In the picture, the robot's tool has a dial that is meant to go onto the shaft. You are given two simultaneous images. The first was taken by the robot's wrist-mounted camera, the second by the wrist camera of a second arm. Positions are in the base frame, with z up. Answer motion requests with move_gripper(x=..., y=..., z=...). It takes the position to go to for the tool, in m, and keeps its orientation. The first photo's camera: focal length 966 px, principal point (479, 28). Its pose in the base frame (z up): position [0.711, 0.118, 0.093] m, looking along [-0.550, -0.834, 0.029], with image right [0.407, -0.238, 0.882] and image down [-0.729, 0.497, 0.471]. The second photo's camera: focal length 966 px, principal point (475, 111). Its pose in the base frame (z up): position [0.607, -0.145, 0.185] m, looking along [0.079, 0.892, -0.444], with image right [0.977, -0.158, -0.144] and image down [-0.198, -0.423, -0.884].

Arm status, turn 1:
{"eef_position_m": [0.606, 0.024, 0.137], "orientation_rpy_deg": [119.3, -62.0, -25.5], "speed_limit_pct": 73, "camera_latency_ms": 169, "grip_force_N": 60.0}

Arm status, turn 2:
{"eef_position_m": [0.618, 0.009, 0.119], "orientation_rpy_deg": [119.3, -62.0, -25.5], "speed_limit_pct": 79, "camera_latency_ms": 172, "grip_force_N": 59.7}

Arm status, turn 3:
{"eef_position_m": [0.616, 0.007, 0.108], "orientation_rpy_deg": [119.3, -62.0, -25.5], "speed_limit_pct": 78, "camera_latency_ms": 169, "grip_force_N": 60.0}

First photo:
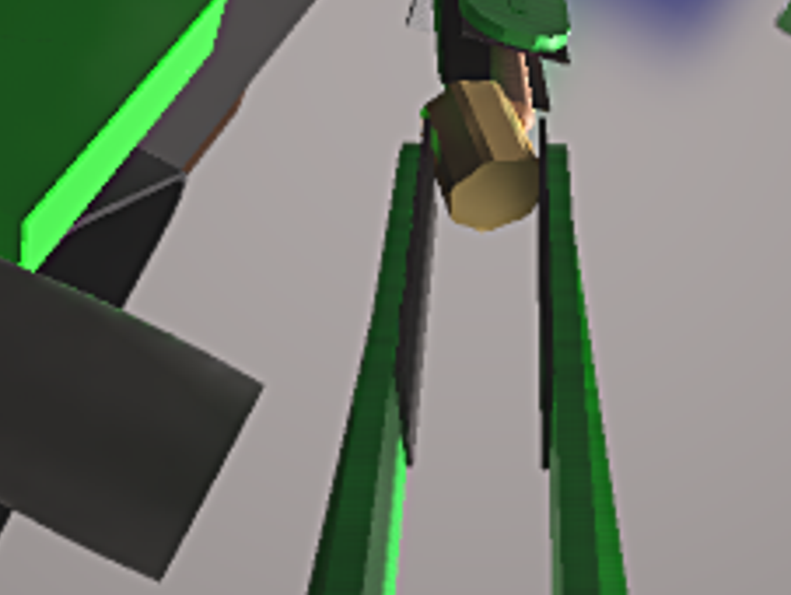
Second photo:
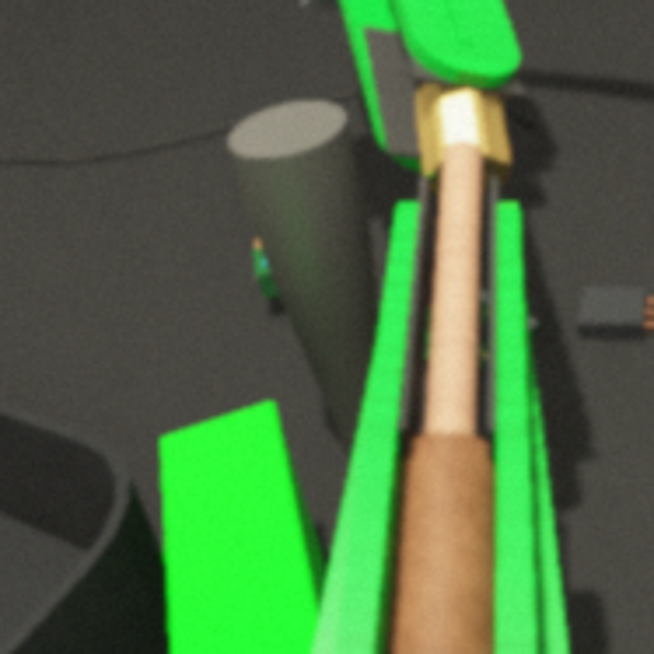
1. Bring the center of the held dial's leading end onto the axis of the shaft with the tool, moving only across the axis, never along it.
move_gripper(x=0.616, y=0.005, z=0.117)
